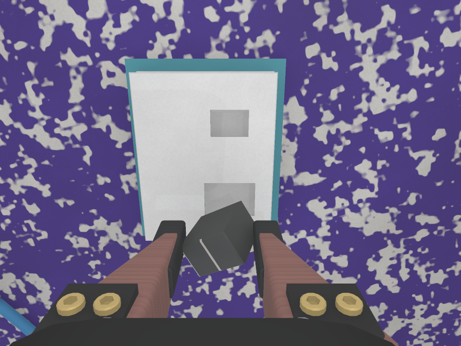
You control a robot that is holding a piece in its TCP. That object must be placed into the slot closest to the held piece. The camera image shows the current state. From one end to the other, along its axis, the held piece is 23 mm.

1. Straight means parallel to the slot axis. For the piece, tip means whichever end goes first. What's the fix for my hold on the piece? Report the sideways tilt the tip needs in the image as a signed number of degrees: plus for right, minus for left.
-18°

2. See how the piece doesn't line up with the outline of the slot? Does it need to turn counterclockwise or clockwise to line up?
clockwise

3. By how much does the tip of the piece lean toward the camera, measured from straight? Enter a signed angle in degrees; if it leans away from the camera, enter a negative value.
6°

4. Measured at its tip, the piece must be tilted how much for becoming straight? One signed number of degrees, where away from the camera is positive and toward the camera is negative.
+6°

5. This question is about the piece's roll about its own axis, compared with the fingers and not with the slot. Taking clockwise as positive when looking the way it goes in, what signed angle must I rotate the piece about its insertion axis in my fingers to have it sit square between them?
32°

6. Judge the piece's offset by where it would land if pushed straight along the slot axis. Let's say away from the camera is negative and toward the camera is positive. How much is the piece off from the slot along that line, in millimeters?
-4.9 mm

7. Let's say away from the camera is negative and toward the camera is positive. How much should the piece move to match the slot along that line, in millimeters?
+4.9 mm
